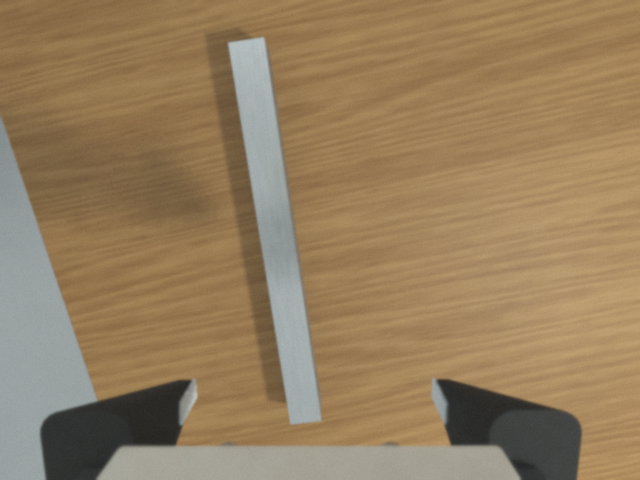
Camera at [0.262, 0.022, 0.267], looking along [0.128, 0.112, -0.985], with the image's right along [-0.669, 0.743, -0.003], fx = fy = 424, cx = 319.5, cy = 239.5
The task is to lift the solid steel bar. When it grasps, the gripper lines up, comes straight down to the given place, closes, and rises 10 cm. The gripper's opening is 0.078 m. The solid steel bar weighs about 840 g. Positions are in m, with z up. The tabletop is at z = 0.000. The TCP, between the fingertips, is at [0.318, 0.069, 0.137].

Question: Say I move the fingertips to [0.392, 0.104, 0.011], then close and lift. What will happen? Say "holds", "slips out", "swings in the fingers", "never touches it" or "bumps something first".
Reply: swings in the fingers

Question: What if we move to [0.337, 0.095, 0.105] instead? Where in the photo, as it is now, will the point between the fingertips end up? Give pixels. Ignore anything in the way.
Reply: [331, 418]

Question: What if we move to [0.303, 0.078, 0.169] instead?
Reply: [378, 435]

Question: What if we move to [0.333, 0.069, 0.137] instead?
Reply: [283, 419]

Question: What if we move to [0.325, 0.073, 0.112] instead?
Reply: [310, 375]
